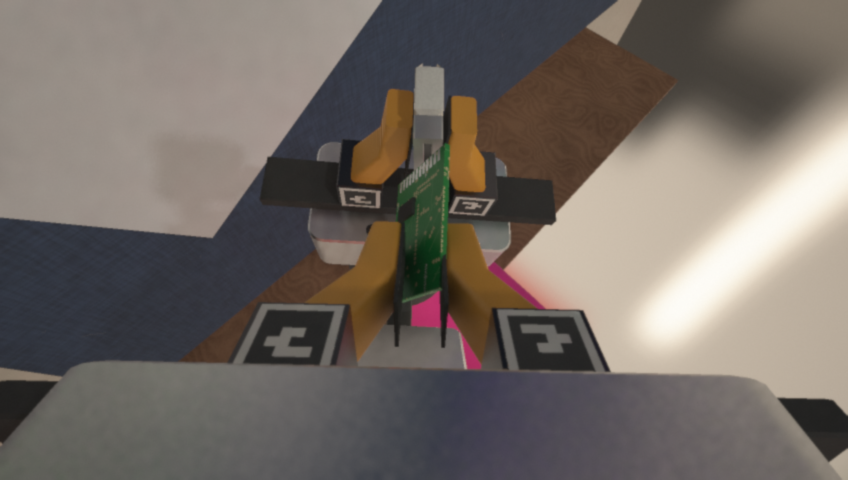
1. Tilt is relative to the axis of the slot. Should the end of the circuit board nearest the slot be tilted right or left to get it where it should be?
left

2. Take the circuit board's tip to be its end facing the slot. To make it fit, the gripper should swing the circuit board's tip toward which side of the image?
Left

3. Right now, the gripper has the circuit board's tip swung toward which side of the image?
Right

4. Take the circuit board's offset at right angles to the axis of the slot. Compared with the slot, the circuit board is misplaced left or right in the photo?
Left

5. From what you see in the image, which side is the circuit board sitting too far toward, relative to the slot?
The left

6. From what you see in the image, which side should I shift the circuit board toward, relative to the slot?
The right

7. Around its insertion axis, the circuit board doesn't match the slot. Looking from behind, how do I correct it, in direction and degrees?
Counter-clockwise by 29°

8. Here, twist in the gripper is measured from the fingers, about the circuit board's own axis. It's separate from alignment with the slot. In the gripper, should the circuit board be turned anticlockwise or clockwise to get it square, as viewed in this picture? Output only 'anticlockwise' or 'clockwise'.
anticlockwise

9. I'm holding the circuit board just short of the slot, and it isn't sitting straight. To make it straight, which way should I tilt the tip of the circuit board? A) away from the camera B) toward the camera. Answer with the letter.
B

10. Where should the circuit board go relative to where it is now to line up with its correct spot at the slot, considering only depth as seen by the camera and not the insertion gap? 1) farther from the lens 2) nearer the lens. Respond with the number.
1

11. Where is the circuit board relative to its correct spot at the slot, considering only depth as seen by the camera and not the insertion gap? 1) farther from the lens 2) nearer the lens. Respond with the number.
2
